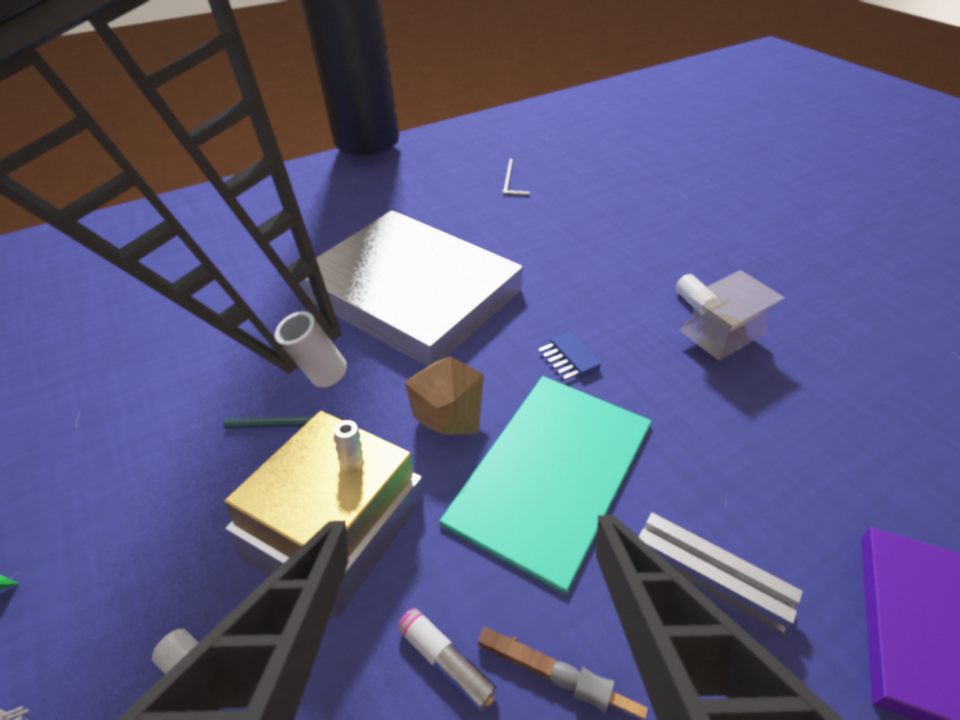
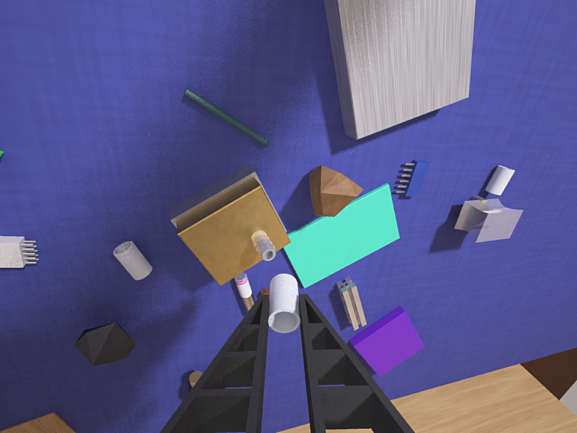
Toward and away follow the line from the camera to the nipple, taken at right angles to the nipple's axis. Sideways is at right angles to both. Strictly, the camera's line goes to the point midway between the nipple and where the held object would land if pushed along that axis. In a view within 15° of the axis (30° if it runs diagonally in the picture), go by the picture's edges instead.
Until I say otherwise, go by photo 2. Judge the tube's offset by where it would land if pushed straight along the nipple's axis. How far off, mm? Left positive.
1 mm
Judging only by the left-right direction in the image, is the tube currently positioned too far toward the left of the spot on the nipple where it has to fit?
Yes
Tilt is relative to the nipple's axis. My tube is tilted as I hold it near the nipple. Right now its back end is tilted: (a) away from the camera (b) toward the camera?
b
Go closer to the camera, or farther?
Farther.
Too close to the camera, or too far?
Too close.
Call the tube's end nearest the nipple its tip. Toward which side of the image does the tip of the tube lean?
Right
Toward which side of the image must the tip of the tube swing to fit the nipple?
Left
